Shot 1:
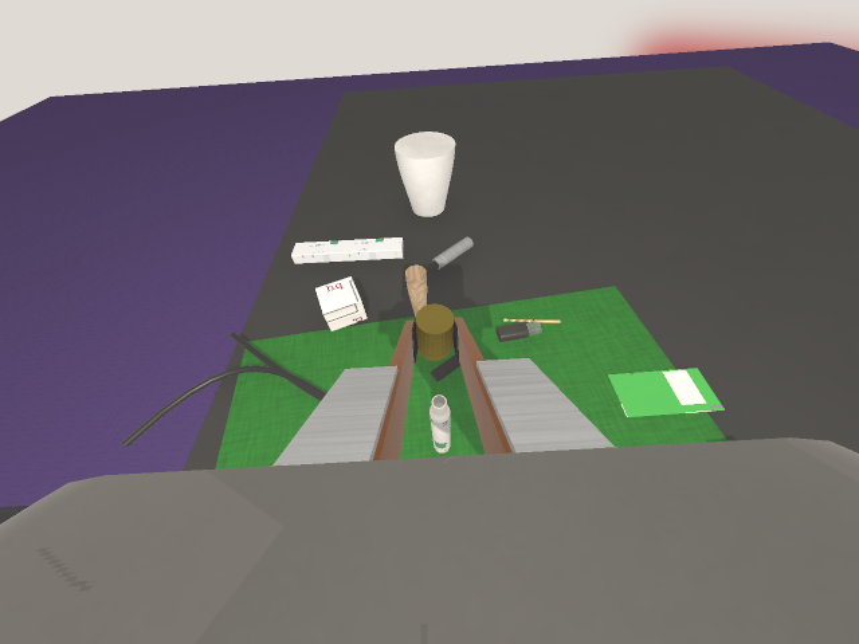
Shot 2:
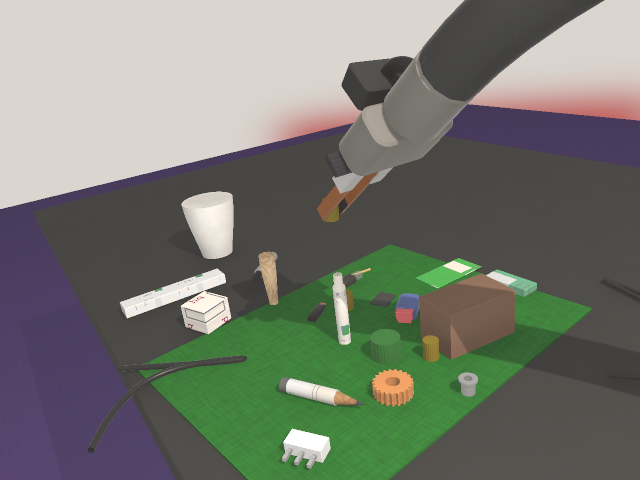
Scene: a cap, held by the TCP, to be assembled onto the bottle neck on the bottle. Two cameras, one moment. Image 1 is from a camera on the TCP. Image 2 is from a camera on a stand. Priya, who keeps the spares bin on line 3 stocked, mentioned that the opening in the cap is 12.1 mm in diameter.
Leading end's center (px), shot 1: (434, 345)
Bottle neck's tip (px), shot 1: (439, 401)
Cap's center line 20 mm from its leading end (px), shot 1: (434, 321)
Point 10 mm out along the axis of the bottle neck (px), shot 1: (438, 395)
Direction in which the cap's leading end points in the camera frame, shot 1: [0.01, 0.60, 0.80]
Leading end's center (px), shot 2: (331, 219)
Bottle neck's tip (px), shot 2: (337, 274)
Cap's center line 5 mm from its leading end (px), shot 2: (330, 214)
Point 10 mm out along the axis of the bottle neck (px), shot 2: (336, 266)
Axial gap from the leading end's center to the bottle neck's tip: 6.63 cm
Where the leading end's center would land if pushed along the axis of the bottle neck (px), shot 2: (337, 274)
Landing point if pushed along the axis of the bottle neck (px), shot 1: (438, 401)
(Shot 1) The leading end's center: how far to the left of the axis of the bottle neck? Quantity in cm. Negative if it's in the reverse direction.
0.04
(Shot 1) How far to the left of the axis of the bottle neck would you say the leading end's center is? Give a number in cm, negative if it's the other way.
0.04
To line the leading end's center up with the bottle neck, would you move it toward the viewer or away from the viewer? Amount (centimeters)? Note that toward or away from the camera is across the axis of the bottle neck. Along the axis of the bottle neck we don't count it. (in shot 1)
Away, 0.02 cm
